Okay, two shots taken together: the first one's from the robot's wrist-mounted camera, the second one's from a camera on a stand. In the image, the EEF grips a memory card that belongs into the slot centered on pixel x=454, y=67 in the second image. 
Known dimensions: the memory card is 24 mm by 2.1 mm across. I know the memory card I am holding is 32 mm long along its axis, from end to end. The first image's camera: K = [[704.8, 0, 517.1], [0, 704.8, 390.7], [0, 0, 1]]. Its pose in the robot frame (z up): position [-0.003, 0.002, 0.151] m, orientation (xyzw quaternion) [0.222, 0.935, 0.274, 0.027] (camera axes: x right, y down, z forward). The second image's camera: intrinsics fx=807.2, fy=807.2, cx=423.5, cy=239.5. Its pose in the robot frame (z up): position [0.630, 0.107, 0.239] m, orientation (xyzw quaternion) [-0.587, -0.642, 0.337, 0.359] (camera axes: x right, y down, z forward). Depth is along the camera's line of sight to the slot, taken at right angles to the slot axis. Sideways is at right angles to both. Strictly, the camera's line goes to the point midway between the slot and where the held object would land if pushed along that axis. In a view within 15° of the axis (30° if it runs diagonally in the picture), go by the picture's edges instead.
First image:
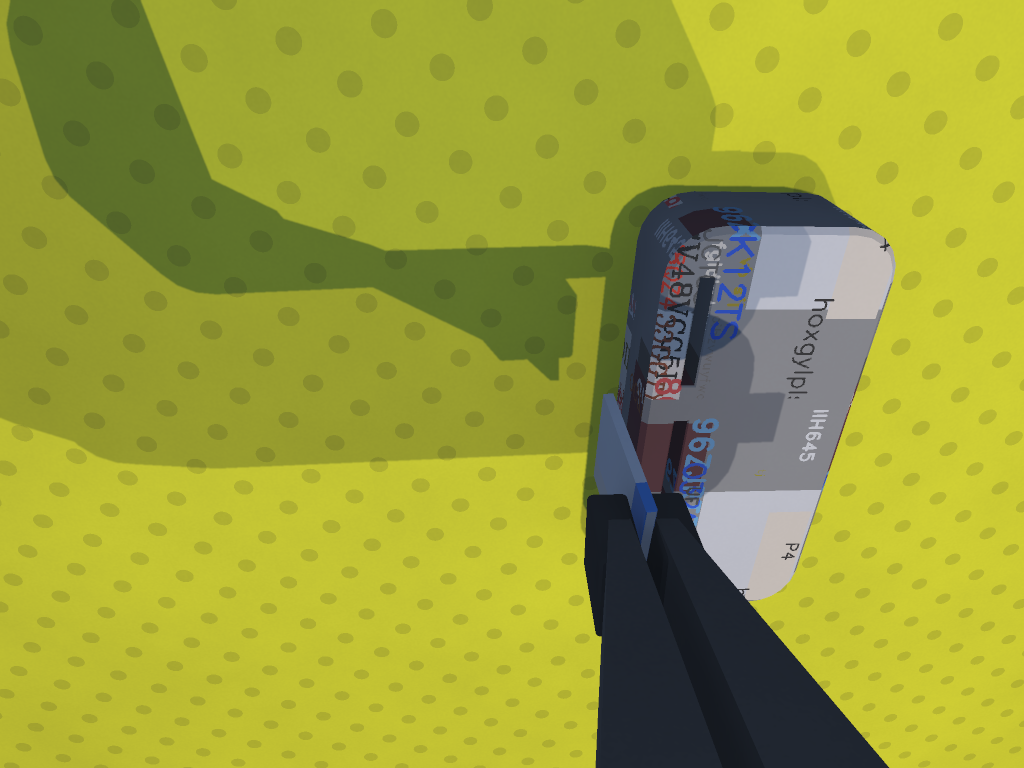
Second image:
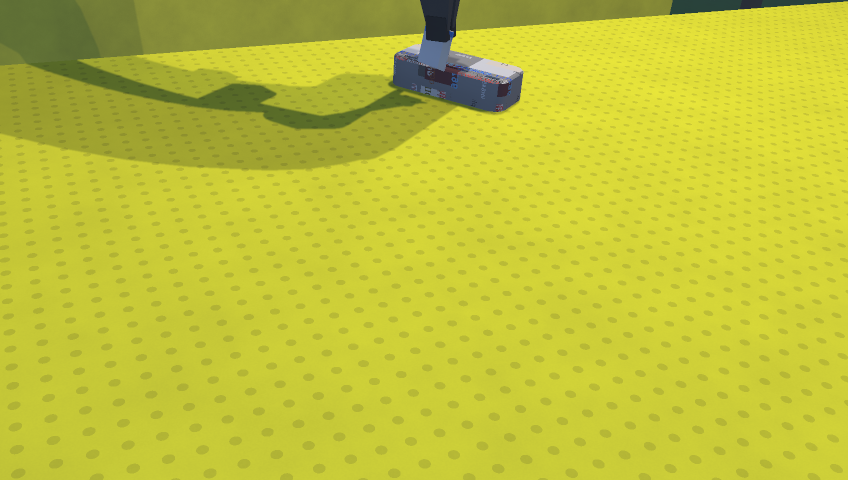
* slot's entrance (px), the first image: (672, 466)
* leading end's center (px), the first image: (602, 435)
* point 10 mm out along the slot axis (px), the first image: (684, 494)
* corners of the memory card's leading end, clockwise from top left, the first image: (603, 393), (613, 392), (602, 473), (593, 474)
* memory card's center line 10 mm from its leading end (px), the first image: (613, 468)
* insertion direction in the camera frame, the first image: [-0.07, -0.53, 0.85]
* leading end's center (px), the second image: (431, 66)
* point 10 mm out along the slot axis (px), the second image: (455, 55)
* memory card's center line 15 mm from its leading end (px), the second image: (435, 48)
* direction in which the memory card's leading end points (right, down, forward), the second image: [-0.22, 0.83, 0.51]
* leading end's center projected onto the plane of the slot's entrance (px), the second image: (430, 70)
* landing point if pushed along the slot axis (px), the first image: (599, 426)
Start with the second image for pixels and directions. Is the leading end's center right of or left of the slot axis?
left
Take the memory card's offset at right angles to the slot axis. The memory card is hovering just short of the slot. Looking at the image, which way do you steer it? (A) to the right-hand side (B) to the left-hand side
A
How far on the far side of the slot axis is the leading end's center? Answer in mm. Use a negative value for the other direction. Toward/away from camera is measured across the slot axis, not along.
-10.7
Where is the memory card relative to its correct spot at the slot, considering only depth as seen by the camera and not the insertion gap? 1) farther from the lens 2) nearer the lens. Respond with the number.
2
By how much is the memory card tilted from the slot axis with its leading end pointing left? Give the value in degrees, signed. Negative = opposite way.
9
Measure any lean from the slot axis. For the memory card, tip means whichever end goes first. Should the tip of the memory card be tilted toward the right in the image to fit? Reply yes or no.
yes
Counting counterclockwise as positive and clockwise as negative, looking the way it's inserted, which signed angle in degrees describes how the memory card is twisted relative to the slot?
2°
